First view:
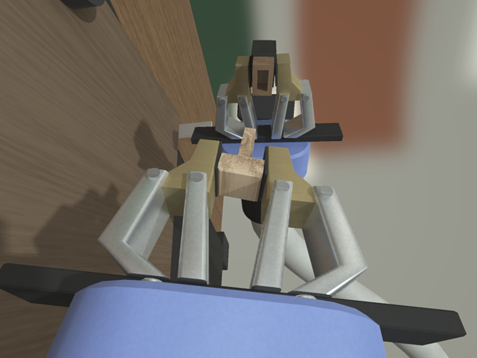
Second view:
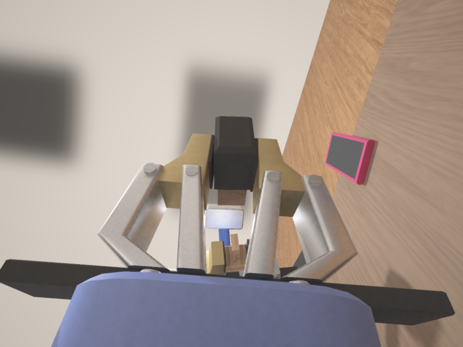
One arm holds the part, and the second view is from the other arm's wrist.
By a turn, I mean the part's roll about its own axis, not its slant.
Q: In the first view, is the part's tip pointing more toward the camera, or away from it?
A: Away
